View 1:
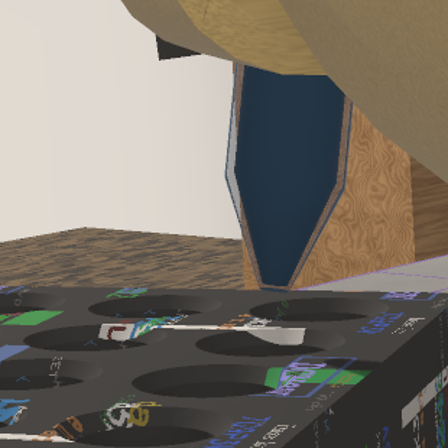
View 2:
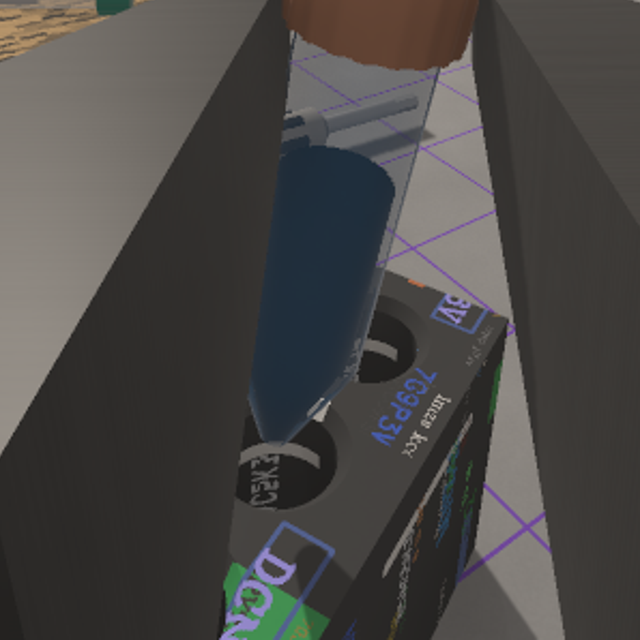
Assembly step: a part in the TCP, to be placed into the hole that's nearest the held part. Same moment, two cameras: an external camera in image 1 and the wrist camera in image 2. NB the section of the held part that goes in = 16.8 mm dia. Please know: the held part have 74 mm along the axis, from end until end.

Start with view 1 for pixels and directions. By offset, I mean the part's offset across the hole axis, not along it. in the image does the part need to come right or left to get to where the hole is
left

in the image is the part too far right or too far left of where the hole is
too far right

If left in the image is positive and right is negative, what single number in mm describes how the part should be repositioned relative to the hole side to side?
+1.0 mm

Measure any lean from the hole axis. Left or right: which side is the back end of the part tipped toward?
Right

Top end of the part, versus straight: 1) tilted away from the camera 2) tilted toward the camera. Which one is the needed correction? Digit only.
2

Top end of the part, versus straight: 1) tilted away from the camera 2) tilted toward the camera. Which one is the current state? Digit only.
1

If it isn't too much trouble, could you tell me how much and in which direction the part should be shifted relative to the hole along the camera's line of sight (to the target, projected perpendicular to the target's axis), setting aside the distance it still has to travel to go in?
5.4 mm away from the camera
